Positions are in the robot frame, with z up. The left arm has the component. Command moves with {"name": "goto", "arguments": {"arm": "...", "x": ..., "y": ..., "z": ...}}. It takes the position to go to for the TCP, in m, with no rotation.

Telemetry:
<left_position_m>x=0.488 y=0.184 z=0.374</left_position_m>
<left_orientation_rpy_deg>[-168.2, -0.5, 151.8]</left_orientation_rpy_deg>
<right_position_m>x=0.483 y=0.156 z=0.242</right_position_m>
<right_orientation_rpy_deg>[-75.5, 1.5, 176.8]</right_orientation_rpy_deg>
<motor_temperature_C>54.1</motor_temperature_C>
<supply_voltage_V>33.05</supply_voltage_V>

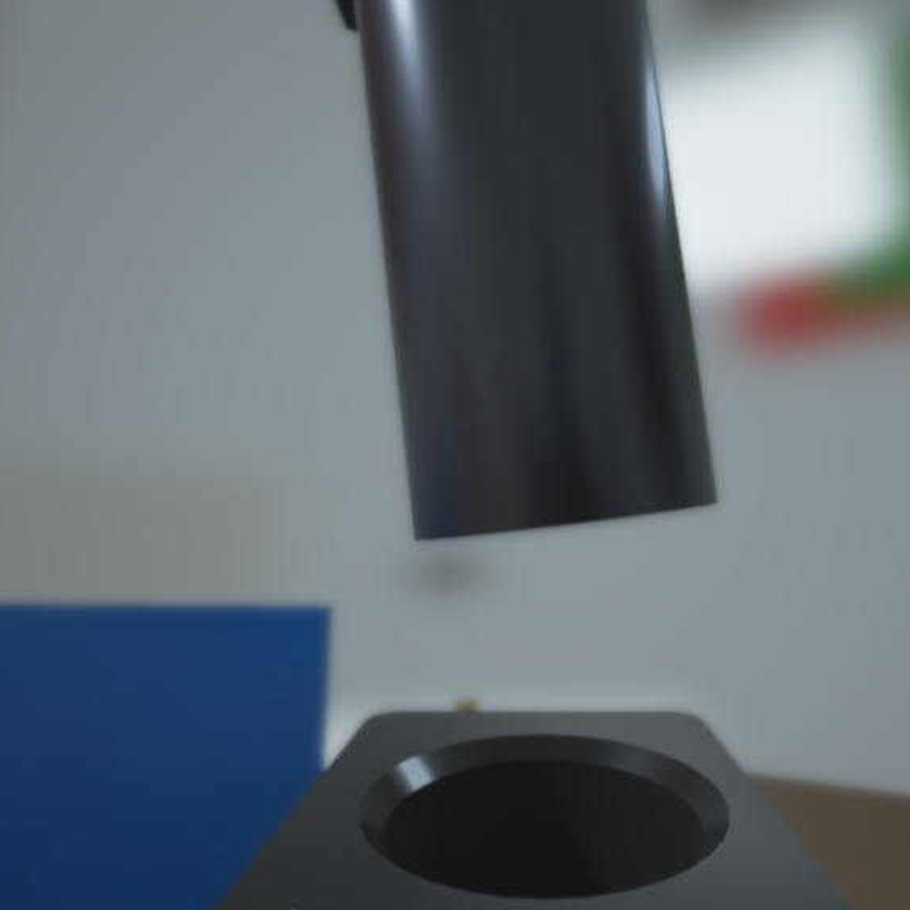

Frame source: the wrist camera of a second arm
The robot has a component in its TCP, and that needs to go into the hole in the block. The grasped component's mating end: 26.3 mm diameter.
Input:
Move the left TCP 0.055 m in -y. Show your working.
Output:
Now at x=0.488 y=0.184 z=0.374
Move by x=0.000 y=-0.055 z=0.000
x: 0.488 + 0.000 = 0.488
y: 0.184 - 0.055 = 0.129
z: 0.374 + 0.000 = 0.374
=> {"name": "goto", "arguments": {"arm": "left", "x": 0.488, "y": 0.129, "z": 0.374}}
